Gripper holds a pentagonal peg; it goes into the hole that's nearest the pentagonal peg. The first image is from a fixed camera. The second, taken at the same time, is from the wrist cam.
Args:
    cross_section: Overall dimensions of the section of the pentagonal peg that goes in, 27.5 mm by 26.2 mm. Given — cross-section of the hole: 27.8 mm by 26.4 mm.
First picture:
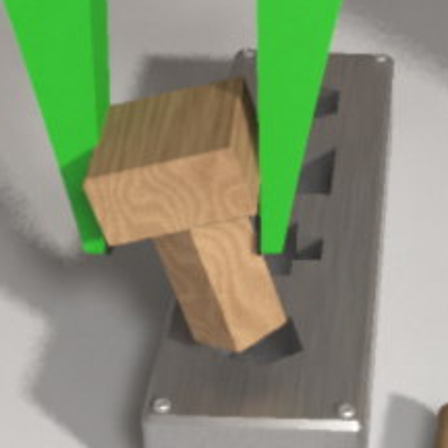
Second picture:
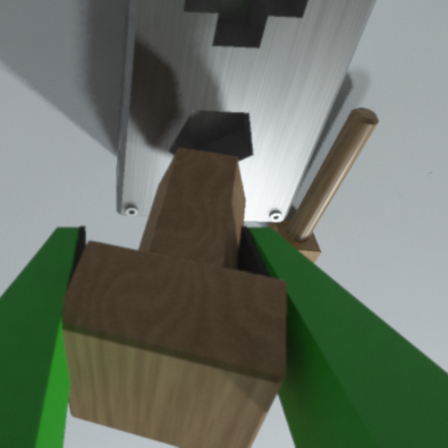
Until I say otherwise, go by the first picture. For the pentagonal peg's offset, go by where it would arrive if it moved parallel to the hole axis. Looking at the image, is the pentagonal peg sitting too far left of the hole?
Yes
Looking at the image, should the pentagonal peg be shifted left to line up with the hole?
No
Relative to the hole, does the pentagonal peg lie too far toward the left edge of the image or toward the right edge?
It lies too far toward the left edge.
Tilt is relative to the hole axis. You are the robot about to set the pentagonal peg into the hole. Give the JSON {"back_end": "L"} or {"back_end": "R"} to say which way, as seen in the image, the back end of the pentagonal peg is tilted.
{"back_end": "L"}
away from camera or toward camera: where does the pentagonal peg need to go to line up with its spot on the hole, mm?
away from camera, 5.9 mm
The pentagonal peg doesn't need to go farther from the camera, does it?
Yes, it does.
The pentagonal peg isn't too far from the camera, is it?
No, it isn't.
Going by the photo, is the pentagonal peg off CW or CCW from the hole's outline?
It's off 3° CCW.
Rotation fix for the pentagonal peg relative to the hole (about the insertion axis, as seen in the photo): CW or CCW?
CW
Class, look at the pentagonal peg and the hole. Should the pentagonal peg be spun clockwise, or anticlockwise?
clockwise
